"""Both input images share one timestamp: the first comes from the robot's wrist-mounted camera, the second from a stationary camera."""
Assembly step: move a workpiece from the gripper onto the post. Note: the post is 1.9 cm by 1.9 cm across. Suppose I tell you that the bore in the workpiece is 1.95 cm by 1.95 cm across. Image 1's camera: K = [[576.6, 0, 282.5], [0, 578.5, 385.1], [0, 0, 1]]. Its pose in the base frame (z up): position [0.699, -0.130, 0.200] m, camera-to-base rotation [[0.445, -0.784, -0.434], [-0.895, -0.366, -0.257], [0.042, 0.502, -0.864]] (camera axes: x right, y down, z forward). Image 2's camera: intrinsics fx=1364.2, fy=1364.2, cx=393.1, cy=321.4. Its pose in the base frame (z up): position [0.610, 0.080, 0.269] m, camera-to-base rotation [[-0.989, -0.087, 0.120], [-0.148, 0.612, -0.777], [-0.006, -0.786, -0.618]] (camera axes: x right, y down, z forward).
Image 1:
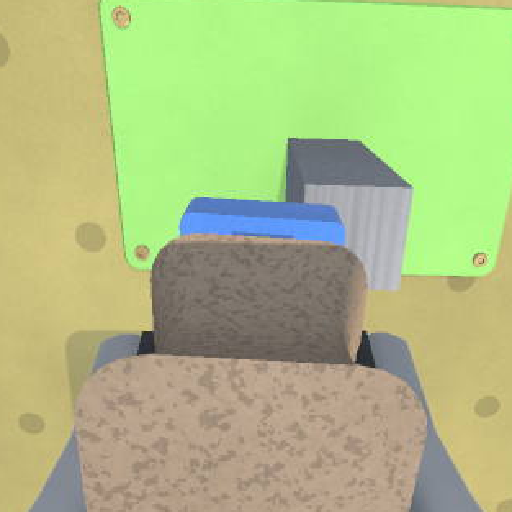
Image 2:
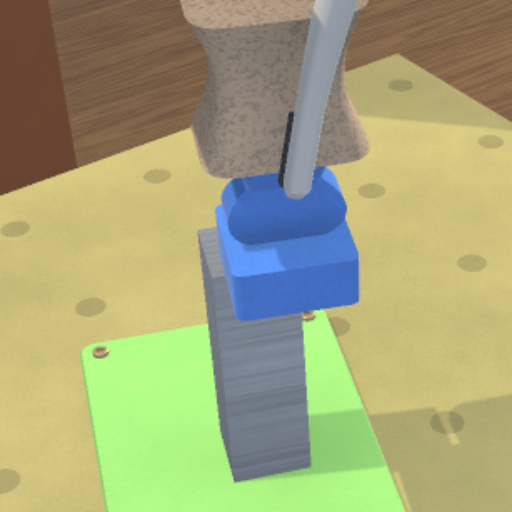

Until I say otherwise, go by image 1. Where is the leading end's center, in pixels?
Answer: (260,273)
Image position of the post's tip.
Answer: (354,240)
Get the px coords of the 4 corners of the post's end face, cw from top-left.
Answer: (305,184), (413,187), (398,291), (299,289)
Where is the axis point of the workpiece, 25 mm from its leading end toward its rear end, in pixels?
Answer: (257,330)
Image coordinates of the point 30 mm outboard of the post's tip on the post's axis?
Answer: (386,302)
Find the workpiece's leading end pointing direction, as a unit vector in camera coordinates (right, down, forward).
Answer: [-0.02, -0.50, 0.87]
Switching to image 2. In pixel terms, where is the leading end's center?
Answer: (288,276)
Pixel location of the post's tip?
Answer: (247,246)
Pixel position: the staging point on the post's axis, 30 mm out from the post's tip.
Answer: (236,127)
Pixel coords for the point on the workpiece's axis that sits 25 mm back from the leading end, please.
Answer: (282,176)
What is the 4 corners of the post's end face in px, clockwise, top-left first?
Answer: (197,229), (280,216), (299,263), (212,278)
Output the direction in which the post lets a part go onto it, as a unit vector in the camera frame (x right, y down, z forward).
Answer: [0.01, 0.79, 0.62]
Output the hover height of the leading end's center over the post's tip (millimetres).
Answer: 3 mm
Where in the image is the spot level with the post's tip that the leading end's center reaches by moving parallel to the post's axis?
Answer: (288,286)
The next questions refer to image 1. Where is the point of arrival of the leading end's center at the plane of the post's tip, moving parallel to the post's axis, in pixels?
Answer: (260,268)
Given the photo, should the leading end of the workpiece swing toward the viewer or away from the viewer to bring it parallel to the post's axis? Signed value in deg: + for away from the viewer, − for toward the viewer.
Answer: -1
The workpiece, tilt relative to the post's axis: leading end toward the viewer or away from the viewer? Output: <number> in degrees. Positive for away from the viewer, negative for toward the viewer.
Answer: 1
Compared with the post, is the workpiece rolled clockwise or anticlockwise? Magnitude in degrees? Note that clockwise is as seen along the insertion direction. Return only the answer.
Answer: Clockwise, 2°
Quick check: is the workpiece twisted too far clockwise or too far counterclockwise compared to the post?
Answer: clockwise
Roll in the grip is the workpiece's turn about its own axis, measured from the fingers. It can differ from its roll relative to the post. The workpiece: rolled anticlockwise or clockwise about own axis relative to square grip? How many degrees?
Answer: Clockwise, 3°
